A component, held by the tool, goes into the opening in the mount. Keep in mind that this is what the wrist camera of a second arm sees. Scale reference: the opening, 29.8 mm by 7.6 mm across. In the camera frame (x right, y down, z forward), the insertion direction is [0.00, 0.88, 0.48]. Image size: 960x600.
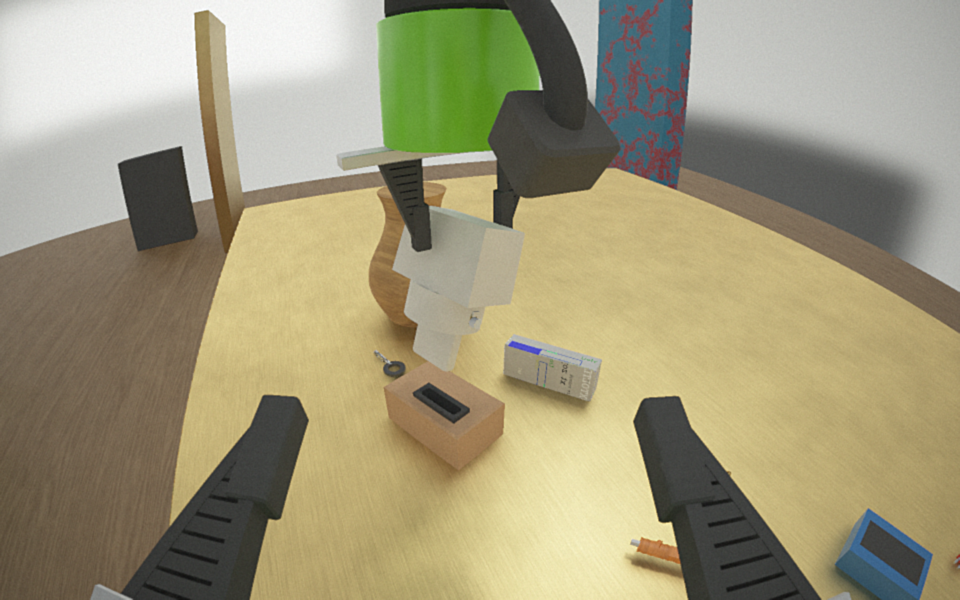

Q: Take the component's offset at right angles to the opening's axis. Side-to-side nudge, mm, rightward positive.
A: 3 mm
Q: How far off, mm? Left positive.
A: 3 mm
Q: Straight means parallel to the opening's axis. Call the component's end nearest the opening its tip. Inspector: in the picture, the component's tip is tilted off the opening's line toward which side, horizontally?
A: Left
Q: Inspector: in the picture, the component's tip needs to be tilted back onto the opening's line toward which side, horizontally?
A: Right
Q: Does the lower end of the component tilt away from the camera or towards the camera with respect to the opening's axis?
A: Towards
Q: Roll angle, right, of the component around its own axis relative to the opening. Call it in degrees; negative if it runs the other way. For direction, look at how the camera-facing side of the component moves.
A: 0
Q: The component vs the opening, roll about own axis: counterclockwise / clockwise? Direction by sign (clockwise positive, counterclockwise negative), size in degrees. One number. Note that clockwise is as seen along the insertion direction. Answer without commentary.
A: 0
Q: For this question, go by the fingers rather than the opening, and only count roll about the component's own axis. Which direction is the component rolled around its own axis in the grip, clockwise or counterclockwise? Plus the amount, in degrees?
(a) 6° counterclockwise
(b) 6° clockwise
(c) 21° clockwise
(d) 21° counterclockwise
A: d
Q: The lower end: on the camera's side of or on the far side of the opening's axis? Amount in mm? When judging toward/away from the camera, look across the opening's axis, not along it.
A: 0 mm
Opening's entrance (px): (440, 399)
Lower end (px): (432, 359)
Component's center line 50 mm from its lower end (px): (452, 275)
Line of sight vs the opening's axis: 48°
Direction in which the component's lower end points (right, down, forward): [-0.25, 0.93, 0.26]
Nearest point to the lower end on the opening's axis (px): (437, 359)
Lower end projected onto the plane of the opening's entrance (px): (435, 399)
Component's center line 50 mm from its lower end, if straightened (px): (427, 280)
